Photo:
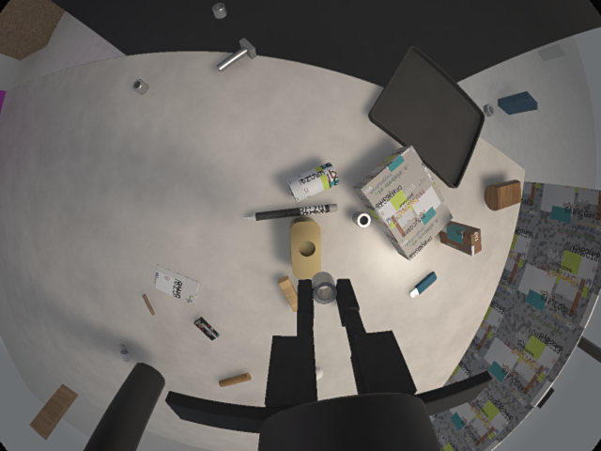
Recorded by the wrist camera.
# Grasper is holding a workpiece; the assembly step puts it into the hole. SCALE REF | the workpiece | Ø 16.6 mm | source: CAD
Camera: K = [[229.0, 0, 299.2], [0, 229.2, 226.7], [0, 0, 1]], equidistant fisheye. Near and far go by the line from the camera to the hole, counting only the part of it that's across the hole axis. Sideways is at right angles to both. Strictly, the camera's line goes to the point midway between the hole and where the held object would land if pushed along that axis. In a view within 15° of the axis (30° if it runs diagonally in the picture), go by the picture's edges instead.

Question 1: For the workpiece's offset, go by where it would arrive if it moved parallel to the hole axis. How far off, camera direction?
2.2 mm too far from the camera.
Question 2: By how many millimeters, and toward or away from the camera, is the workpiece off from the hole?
2.2 mm away from the camera.
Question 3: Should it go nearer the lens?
Yes
